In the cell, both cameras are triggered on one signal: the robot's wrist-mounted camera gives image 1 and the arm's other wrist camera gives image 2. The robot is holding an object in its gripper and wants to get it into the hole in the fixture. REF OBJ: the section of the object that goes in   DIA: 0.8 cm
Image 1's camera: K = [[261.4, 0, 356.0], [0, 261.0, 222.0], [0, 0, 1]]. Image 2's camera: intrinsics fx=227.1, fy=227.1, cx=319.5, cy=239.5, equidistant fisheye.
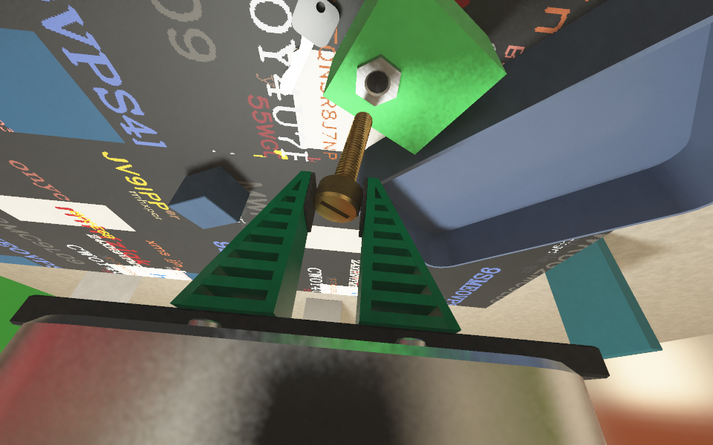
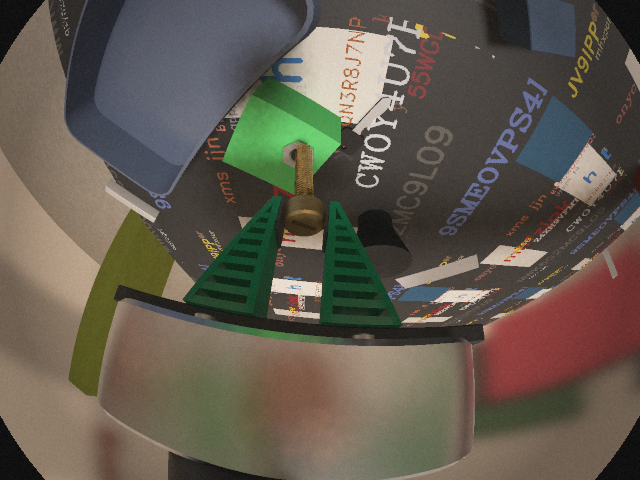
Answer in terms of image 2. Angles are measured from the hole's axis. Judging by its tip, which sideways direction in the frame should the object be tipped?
Right
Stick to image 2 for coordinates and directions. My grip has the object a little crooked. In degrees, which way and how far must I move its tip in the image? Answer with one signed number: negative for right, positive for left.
-7°
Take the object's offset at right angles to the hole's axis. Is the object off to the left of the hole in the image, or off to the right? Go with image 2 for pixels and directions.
It's off to the right.
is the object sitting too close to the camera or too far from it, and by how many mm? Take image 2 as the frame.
too close to the camera, 11.3 mm
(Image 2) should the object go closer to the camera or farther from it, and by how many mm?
farther from the camera, 11.3 mm
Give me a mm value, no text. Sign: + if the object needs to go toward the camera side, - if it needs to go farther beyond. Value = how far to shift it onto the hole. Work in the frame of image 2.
-11.3
